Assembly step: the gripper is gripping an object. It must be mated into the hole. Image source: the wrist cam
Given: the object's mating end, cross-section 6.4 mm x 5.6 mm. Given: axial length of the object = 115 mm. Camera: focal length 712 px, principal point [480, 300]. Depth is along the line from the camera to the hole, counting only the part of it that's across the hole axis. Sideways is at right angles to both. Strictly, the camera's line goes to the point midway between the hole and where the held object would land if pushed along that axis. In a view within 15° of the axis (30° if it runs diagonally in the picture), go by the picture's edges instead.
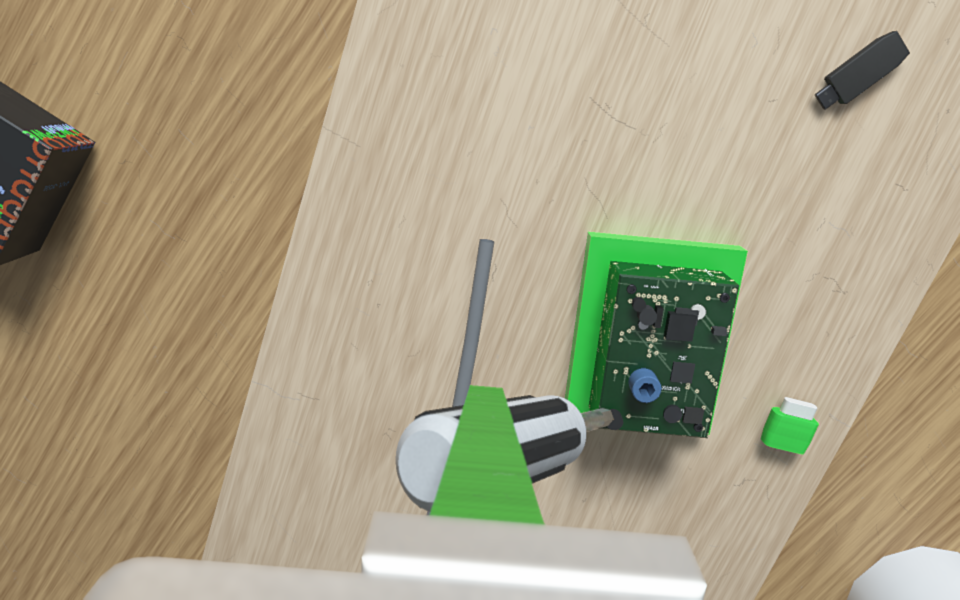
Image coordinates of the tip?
[605, 416]
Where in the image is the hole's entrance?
[647, 389]
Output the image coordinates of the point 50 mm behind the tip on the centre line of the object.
[549, 432]
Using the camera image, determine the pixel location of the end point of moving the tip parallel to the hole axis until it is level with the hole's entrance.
[590, 374]
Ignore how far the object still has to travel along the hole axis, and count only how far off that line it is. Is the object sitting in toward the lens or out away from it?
in
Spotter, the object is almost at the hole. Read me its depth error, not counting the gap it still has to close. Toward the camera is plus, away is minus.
+15.9 mm
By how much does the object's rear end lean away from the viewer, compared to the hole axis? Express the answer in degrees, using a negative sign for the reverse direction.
-30.0
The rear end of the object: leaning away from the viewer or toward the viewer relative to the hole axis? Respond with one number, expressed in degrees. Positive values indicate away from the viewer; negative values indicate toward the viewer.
-30.0
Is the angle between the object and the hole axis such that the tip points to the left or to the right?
Right
